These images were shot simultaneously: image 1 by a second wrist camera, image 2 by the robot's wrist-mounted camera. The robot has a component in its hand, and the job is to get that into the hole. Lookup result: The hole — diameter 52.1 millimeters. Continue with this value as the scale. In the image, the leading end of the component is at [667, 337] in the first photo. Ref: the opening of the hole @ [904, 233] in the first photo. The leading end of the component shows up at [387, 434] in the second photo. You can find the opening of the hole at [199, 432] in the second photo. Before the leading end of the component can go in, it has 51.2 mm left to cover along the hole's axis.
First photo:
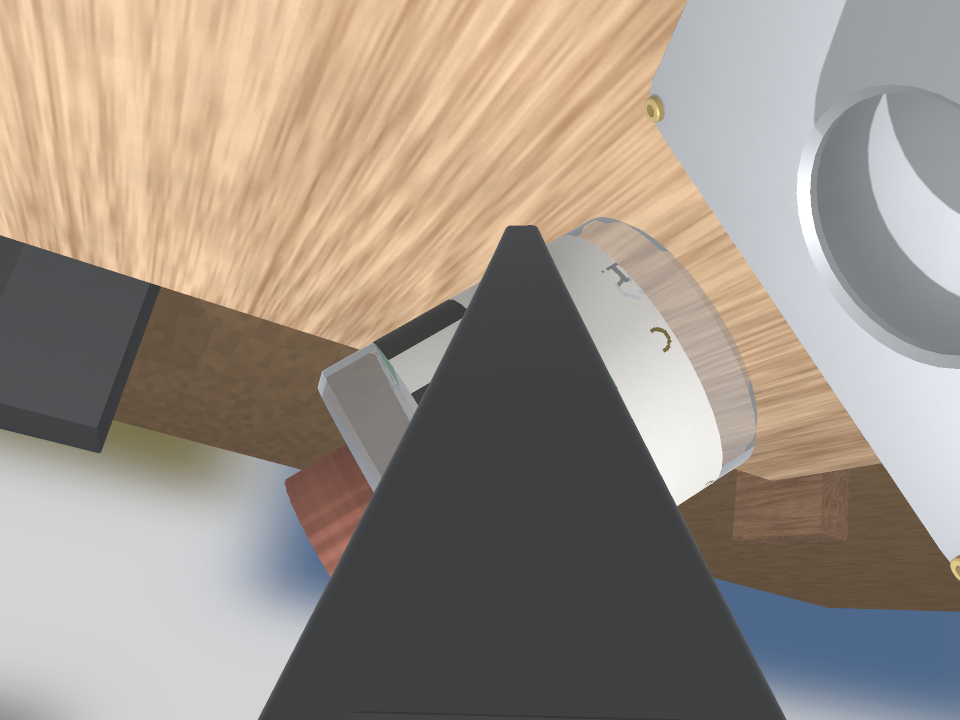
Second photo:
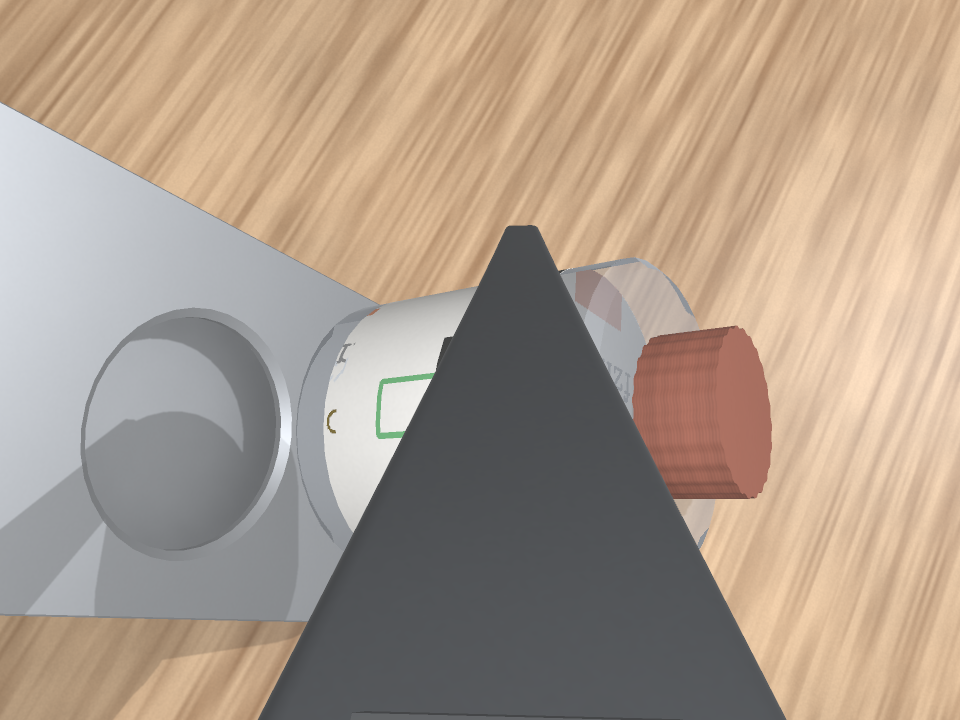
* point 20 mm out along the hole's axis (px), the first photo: [821, 274]
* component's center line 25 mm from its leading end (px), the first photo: [549, 408]
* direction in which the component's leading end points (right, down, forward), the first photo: [0.85, -0.50, 0.16]
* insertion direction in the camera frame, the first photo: [0.88, -0.41, 0.23]
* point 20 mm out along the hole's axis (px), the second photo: [262, 437]
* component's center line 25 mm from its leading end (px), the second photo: [494, 427]
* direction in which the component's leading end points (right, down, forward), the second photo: [-0.81, 0.11, 0.57]
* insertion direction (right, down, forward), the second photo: [-0.84, 0.01, 0.54]
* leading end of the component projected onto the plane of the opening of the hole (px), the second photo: [211, 423]
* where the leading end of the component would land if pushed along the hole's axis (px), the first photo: [888, 229]
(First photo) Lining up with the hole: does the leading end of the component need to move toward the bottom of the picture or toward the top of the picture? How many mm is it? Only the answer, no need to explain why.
down, 2.0 mm
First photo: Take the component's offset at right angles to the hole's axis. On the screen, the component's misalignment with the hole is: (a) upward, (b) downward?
(a) upward
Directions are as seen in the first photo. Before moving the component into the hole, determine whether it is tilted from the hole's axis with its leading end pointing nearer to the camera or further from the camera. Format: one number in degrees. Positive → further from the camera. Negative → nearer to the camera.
-4
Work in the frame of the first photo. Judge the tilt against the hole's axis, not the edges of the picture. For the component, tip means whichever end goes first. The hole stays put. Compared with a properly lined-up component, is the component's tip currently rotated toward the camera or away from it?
The tip is rotated 4° toward the camera.
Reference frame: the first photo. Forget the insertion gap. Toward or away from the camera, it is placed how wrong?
Too far away from the camera
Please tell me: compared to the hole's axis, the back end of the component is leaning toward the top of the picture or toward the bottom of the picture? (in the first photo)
down
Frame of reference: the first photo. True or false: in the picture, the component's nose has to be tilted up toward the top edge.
False
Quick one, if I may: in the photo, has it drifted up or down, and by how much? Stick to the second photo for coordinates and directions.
Up, 2.3 mm
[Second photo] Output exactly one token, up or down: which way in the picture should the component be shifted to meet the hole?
down
